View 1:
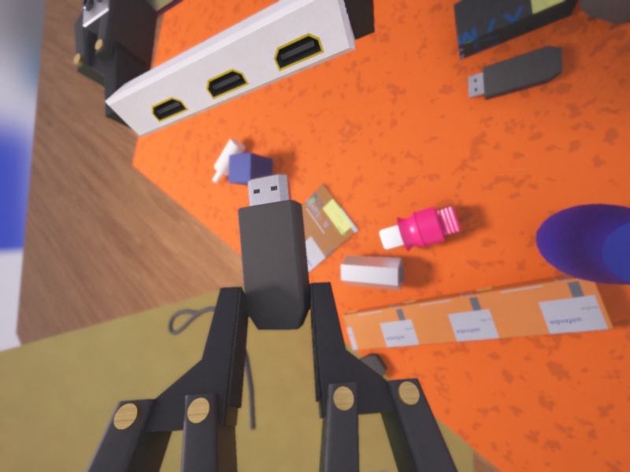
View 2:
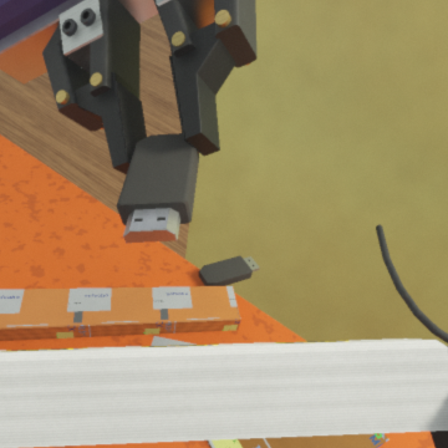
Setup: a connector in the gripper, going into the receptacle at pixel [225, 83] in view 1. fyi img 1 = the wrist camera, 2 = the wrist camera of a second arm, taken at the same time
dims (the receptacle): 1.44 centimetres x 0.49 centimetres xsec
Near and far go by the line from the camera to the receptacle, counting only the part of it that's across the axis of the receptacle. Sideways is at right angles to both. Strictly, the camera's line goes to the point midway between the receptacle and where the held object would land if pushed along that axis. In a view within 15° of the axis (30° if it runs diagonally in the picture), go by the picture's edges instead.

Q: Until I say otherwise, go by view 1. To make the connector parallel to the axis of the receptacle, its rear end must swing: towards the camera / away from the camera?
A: towards

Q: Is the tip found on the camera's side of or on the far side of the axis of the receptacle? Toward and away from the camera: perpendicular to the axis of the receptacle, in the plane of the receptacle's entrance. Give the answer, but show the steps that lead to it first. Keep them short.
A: View 1: tip at [267, 178], receptacle at [225, 83]
View 2: tip at [149, 236], receptacle at [180, 345]
Let g be the gap along the axis, d the offset away from view 1's camera, and s the offset to the right in view 1
s ≈ 23.9 mm
In view 1 it looks 14.3 mm out along the axis: 0.53 g + 0.83 d - 0.18 s = 14.3
In view 2 it looks 28.9 mm out along the axis: 1.0 g + 0.02 d + 0.03 s = 28.9
Solving: g = 28.1 mm, d = 4.5 mm
Final answer: far side

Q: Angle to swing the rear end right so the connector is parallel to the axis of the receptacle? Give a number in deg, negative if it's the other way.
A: -26
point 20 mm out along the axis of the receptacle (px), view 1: [205, 114]
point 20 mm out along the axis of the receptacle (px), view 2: [179, 249]
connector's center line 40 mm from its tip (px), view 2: [167, 154]
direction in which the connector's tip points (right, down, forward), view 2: [0.01, 0.74, -0.67]
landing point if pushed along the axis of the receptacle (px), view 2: [148, 344]
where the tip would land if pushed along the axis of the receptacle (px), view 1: [281, 129]

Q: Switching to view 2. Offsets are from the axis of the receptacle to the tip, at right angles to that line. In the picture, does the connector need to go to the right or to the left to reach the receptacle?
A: It needs to go to the right.

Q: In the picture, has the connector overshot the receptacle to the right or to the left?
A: It has overshot to the left.
